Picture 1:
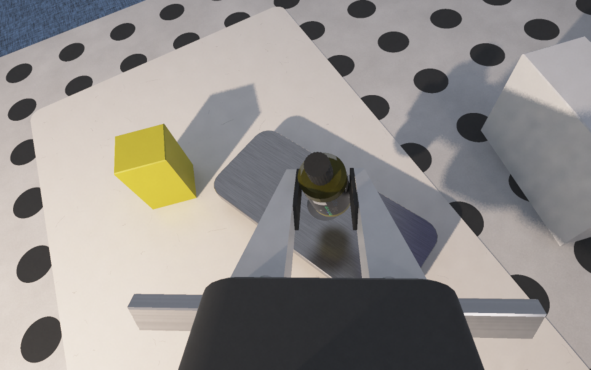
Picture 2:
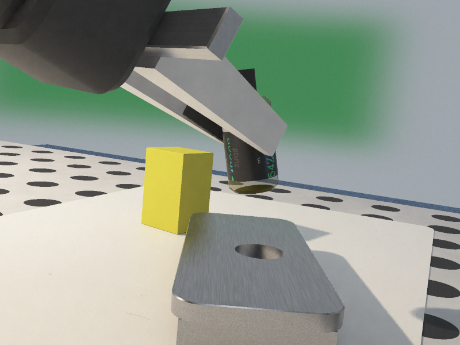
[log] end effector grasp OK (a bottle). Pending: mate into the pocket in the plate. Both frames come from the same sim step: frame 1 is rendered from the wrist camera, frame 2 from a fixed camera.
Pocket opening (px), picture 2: (259, 251)
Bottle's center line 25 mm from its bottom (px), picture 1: (325, 183)
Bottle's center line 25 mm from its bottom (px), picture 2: (248, 132)
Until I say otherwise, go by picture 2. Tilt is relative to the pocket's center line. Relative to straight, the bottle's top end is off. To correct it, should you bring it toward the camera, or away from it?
away
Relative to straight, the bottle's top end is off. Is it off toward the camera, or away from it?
toward
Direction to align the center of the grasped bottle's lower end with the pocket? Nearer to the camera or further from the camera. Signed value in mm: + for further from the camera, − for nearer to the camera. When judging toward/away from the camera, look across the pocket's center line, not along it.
11.3
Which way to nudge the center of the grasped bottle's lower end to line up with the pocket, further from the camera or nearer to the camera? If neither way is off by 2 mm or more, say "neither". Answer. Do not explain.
Further
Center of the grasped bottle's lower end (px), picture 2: (254, 189)
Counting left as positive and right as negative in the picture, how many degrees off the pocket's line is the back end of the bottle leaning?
12°
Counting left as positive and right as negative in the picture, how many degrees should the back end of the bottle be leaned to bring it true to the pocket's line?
-12°
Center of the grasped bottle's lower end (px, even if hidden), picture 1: (331, 197)
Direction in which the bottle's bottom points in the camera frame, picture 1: [0.22, 0.30, 0.93]
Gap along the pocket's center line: 30.9 mm
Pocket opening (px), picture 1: (325, 203)
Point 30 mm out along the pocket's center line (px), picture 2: (266, 188)
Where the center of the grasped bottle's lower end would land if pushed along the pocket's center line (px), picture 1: (333, 220)
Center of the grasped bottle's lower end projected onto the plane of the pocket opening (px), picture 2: (247, 257)
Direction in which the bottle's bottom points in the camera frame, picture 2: [0.11, 0.98, 0.18]
